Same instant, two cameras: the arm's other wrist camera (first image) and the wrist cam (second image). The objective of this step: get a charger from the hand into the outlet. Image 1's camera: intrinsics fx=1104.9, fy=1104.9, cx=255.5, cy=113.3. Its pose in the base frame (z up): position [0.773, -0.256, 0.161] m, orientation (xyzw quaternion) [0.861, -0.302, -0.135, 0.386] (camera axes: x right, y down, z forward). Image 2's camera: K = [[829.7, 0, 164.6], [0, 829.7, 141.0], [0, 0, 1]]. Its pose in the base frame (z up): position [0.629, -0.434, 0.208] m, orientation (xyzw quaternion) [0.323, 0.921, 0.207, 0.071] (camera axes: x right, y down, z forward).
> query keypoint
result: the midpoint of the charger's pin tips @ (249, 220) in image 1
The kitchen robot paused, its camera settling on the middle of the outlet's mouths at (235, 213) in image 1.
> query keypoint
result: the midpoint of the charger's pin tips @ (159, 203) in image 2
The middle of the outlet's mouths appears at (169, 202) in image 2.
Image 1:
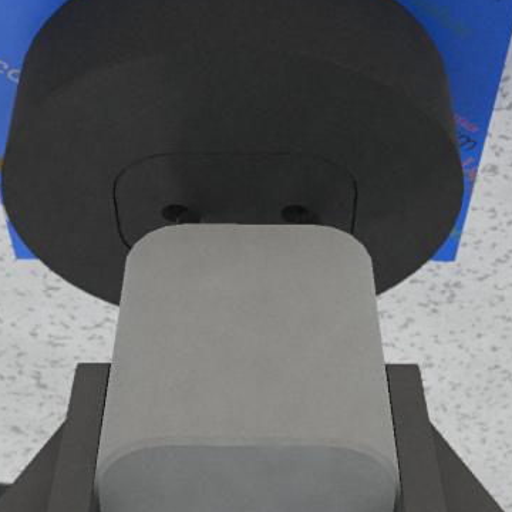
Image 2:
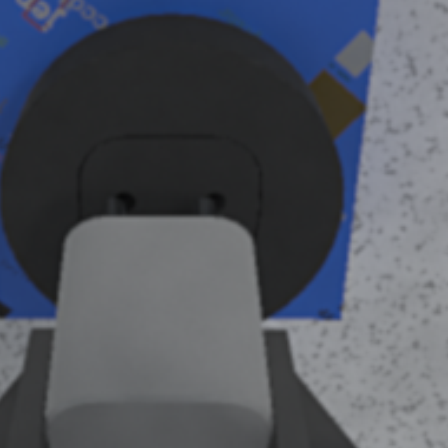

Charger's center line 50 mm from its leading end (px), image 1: (247, 480)
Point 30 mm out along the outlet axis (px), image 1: (233, 383)
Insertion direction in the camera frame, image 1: [0.00, -0.75, 0.67]
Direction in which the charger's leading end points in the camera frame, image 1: [0.00, -0.55, 0.83]
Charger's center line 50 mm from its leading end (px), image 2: (158, 418)
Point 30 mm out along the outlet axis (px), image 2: (171, 285)
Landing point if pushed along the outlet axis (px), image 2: (159, 200)
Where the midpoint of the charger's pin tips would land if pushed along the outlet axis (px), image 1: (249, 215)
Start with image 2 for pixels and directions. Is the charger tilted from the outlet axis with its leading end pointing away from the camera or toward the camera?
Toward
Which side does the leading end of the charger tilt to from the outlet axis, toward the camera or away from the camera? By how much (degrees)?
Toward, 15°
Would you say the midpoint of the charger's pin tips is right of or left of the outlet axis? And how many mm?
Left, 2.2 mm
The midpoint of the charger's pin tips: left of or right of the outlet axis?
Left
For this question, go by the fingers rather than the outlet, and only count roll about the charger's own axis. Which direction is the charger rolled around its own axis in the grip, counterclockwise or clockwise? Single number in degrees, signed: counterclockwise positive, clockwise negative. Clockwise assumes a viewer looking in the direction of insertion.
0
